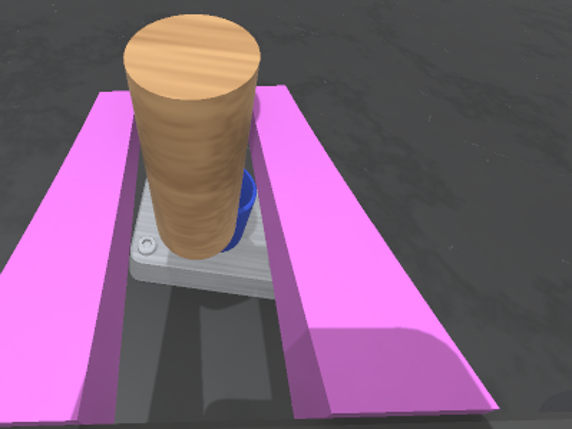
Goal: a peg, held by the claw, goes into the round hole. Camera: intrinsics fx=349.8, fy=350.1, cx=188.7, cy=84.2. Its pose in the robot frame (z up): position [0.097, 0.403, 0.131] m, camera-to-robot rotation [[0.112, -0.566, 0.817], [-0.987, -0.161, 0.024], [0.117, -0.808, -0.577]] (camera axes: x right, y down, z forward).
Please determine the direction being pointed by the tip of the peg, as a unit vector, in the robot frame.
[0.16, -0.13, -0.98]
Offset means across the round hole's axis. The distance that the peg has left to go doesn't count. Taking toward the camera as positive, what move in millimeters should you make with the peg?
-25 mm
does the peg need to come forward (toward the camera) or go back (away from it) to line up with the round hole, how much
back, 25 mm
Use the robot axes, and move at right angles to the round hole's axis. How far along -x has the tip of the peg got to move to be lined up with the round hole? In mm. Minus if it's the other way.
-24
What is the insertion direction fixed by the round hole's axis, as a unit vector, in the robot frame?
[0.00, 0.00, -1.00]
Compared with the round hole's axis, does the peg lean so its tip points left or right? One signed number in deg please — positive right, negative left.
5.9
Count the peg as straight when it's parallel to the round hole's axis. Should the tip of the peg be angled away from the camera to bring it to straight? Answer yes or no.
no
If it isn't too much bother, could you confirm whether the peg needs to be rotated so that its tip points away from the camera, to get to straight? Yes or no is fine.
No
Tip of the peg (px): (196, 218)
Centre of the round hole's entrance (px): (222, 184)
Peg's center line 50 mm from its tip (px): (192, 76)
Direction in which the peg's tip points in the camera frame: [0.03, 0.72, 0.69]
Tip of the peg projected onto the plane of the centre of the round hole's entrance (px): (189, 247)
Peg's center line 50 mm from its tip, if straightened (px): (232, 53)
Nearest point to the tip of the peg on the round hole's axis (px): (230, 155)
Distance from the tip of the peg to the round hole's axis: 26 mm
